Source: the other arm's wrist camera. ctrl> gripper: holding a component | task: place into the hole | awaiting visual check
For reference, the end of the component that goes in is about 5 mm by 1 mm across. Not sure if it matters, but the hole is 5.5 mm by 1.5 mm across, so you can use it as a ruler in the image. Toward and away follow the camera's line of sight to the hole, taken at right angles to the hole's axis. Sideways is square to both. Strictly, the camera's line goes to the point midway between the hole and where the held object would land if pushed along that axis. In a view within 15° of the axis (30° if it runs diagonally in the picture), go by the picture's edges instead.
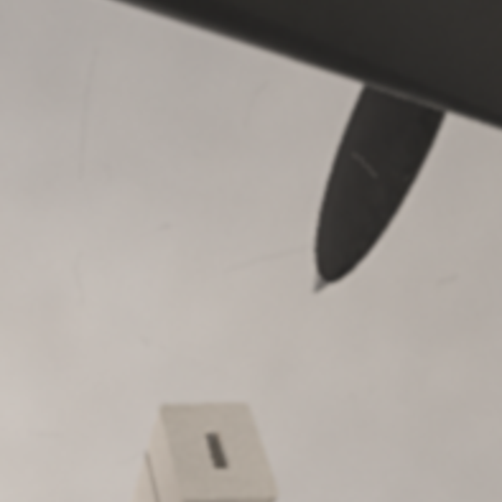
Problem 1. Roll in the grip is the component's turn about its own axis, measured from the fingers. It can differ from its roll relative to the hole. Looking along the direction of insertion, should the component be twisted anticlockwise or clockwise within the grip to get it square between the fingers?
anticlockwise
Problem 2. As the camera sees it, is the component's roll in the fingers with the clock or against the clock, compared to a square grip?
with the clock
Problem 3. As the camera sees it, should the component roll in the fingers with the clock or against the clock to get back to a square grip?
against the clock
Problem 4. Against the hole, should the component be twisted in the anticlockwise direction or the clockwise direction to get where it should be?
anticlockwise
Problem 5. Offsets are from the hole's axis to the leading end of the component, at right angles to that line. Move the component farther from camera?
No
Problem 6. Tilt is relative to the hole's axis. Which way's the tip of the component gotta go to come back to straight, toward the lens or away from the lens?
Toward
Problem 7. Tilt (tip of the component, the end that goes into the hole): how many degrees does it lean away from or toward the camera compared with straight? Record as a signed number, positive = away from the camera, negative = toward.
16.7°
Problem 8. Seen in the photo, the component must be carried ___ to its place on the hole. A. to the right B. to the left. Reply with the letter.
B
